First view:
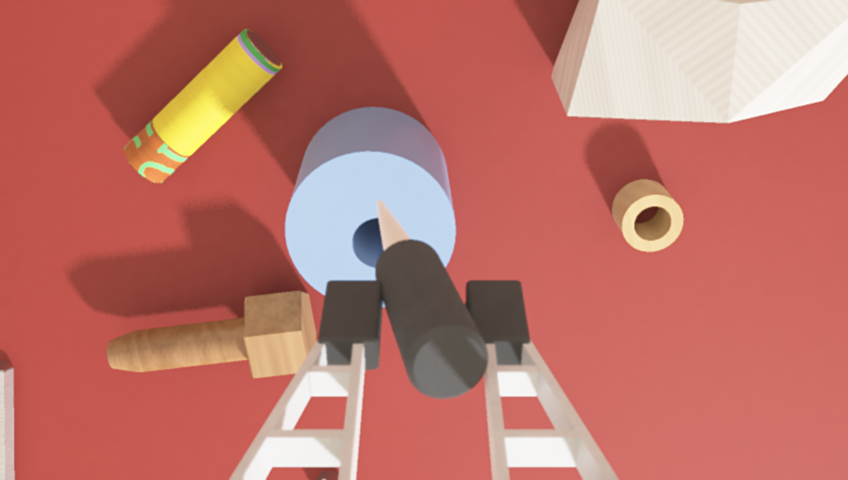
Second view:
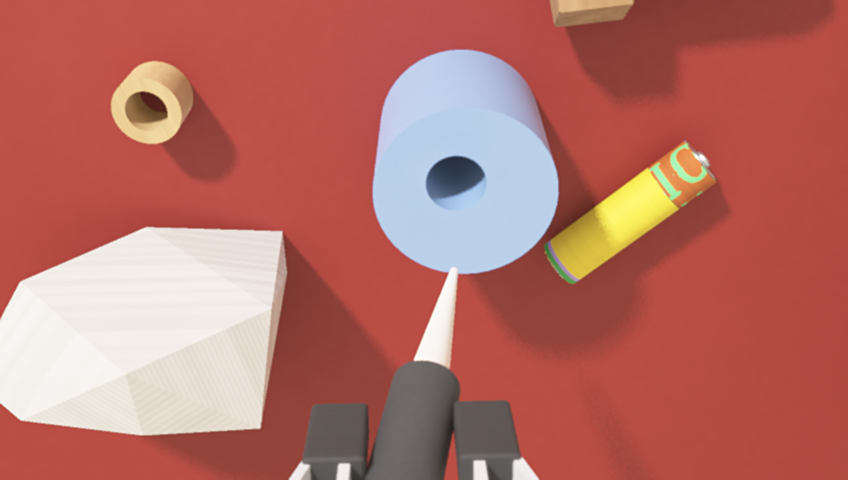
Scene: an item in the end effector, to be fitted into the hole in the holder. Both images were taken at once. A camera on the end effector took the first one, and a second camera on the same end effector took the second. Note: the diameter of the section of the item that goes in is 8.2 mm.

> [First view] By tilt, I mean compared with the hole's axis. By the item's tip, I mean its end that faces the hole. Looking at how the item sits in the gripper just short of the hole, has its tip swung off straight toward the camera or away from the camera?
Its tip has swung 3° away from the camera.
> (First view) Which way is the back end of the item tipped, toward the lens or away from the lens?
Toward the lens
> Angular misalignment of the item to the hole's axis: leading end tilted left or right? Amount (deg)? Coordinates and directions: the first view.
Left, 9°
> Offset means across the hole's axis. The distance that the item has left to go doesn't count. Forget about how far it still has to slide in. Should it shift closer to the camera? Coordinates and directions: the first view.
No
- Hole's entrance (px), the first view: [379, 243]
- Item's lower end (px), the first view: [379, 202]
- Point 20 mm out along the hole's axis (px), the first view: [378, 277]
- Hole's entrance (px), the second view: [456, 183]
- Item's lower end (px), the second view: [454, 270]
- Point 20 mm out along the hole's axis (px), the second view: [458, 224]
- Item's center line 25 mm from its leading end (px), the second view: [438, 336]
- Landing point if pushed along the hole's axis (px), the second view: [452, 243]
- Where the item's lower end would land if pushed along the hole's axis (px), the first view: [380, 184]
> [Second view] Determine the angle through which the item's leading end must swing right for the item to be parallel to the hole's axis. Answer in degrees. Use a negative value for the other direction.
-9
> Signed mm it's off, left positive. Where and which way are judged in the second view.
1.5 mm
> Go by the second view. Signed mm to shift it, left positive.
-1.5 mm
